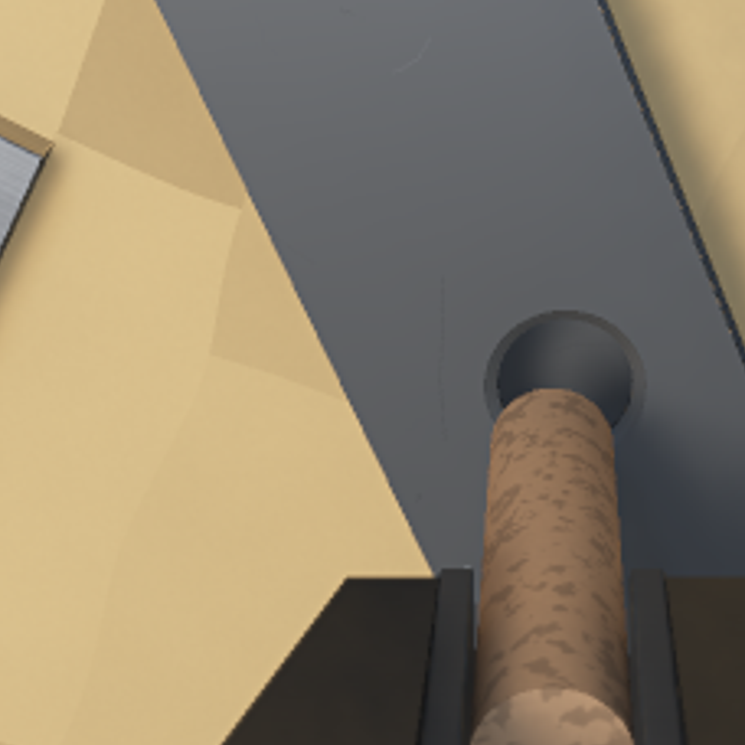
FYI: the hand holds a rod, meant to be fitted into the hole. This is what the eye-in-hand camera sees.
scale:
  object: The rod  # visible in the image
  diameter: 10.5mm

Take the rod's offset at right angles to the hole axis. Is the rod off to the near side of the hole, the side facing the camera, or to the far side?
far
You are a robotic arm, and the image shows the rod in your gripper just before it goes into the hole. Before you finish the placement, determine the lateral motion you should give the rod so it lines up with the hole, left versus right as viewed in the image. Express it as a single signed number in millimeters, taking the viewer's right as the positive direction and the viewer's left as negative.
+1.2 mm
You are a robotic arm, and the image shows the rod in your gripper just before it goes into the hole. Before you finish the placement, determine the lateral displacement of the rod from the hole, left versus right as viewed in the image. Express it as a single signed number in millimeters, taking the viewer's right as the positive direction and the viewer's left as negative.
-1.2 mm
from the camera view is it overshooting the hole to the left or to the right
to the left
